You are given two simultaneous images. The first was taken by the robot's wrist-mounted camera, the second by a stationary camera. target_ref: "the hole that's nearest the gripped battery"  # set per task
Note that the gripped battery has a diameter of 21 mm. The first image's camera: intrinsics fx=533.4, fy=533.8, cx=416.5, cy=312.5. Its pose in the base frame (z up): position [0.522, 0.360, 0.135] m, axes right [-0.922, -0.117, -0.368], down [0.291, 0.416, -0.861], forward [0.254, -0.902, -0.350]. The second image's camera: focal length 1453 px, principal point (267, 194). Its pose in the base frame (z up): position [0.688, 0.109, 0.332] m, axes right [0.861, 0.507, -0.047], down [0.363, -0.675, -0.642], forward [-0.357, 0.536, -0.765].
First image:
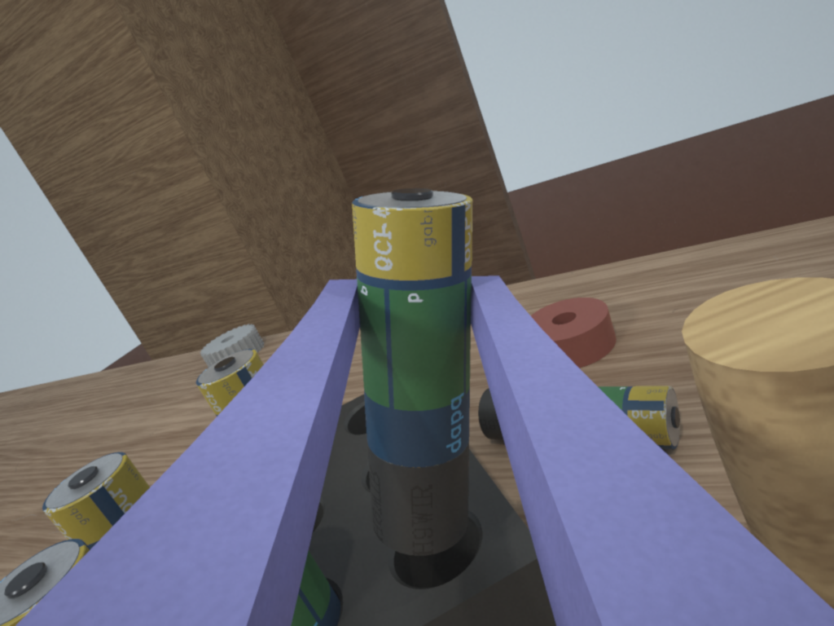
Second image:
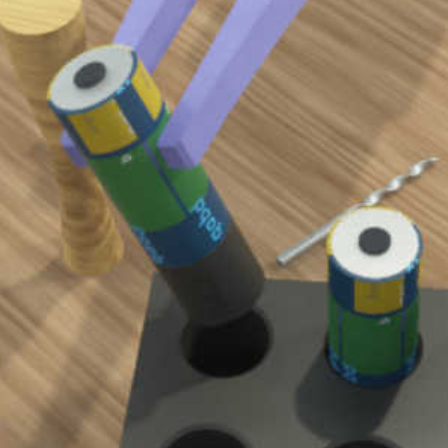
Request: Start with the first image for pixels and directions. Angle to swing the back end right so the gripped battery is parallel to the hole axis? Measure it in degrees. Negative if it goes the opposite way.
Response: -20

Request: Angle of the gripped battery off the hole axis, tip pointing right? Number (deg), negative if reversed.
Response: -20

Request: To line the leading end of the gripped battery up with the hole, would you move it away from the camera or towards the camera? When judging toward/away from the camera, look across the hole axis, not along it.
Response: Away

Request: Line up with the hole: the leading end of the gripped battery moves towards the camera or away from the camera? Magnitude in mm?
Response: Away, 4.7 mm
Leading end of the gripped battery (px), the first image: (420, 520)
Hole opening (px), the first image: (434, 544)
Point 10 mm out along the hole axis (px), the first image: (418, 513)
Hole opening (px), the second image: (224, 337)
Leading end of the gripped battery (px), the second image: (224, 292)
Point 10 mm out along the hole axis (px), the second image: (221, 313)
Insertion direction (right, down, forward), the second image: [0.05, 0.64, 0.77]
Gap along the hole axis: 12.0 mm
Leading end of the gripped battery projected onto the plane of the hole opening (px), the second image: (228, 321)
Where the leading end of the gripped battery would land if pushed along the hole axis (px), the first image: (439, 558)

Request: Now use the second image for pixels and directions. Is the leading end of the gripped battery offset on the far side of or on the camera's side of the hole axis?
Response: Far side

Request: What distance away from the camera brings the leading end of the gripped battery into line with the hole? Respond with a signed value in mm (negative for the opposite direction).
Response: -4.5
